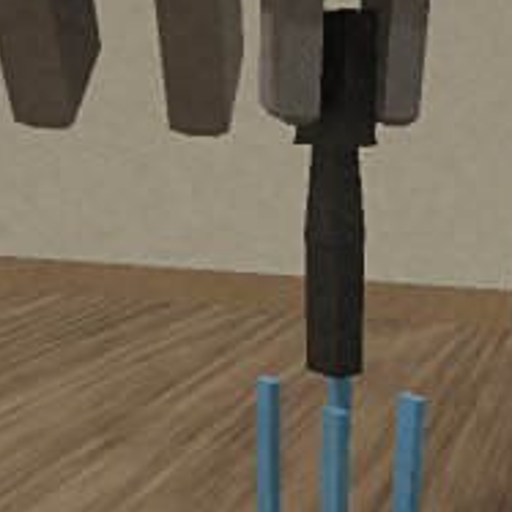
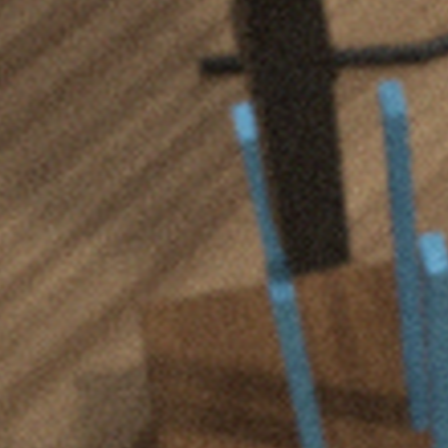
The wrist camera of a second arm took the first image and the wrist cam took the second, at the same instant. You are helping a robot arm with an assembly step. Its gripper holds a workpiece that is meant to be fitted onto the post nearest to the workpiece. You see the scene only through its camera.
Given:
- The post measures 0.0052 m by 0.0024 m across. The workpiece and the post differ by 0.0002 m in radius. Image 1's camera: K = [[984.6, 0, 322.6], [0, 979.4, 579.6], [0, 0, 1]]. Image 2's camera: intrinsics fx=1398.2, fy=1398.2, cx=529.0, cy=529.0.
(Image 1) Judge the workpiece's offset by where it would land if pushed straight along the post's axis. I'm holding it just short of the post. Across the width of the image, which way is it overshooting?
To the left.
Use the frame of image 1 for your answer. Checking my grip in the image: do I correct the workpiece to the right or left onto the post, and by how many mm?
Right, 1 mm
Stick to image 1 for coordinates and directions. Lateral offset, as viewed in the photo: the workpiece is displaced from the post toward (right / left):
Left
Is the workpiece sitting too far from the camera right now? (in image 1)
No
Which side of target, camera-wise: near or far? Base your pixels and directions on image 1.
Near.
